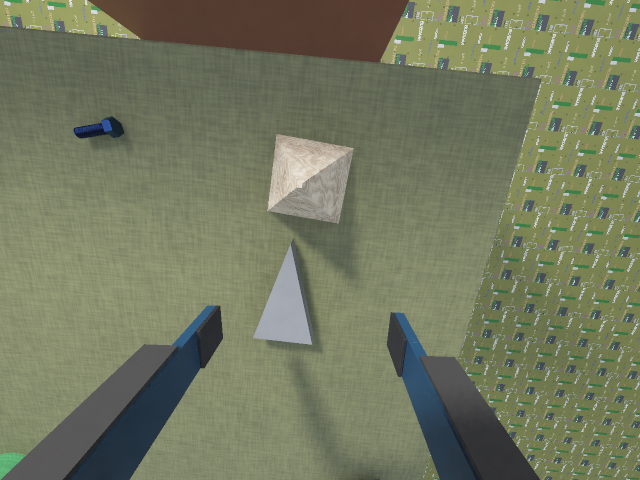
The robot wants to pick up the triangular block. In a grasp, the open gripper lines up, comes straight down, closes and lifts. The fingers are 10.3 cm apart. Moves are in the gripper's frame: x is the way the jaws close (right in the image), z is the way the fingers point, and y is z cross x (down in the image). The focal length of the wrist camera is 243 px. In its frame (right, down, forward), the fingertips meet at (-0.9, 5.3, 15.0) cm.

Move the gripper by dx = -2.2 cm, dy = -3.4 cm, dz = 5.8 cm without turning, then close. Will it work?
Yes
